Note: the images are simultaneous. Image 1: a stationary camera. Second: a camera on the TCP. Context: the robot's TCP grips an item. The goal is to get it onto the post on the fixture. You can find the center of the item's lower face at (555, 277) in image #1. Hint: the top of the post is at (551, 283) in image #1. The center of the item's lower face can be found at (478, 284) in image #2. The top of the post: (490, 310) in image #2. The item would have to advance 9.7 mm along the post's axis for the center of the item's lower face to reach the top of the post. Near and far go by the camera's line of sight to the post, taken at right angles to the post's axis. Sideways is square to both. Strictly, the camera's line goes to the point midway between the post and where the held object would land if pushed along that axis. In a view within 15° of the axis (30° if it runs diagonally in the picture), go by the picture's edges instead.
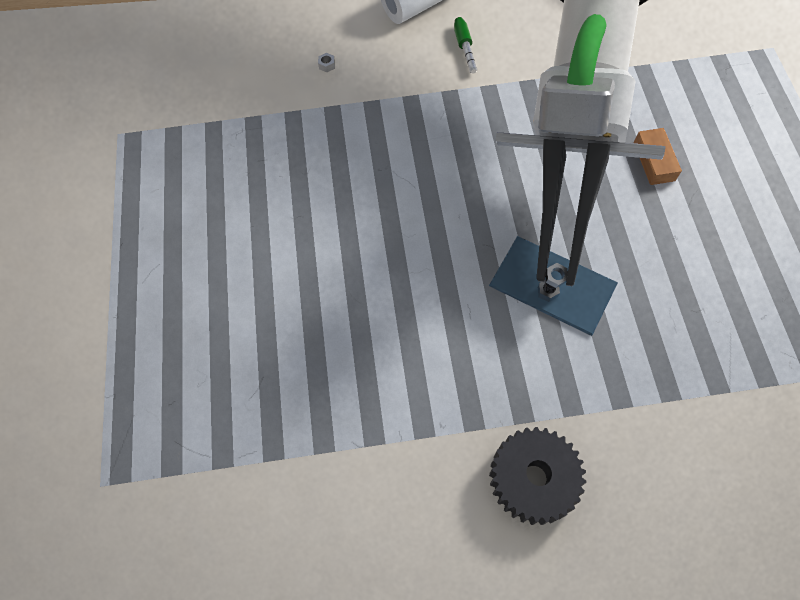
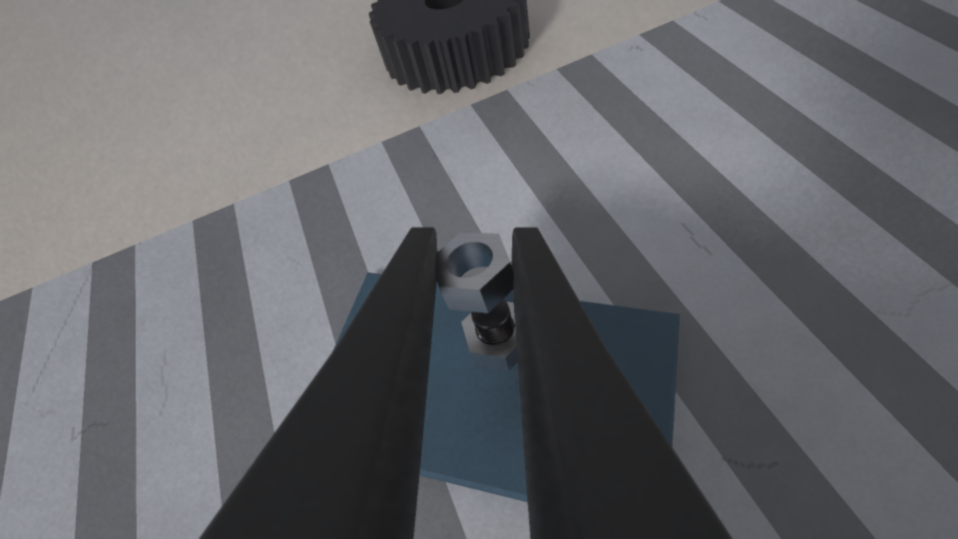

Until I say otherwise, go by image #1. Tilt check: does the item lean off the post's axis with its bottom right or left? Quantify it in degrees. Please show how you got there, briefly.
Bottom at (555, 277)
10 mm back along its center line: (559, 272)
If it were straight, that would be at (558, 270)
The difference has a component of 1.6 px right
At about 1.64 px/mm, that's 1.6 / 1.64 = 1.0 mm
Its top leans asin(1.0 / 10) = 6° that way, so its bottom points left
Answer: 6 deg left

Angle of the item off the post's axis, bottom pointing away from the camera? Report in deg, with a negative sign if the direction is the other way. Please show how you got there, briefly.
If it were straight, the item would be seen about 29° from end-on
It's seen about 23° from end-on
Its top leans 29 - 23 = 6° toward the camera, so its bottom points away from the camera
Answer: 6

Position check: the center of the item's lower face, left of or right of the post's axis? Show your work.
Bottom at (555, 277), post at (551, 283)
Gap along the axis ≈ 9.7 mm
Pushed straight on, it lands at (552, 283)
Its miss has a component of 1.0 px right
Scale that way ≈ 1.57 px/mm
Offset = 1.0 / 1.57 = 0.6 mm
Answer: right

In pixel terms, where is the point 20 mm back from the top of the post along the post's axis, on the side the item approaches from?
(557, 269)

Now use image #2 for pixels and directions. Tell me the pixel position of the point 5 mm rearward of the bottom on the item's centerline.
(472, 266)

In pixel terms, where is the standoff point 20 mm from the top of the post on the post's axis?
(472, 250)

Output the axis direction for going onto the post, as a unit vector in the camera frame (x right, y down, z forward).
[0.17, 0.56, 0.81]

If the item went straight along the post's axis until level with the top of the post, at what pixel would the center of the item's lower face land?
(486, 310)
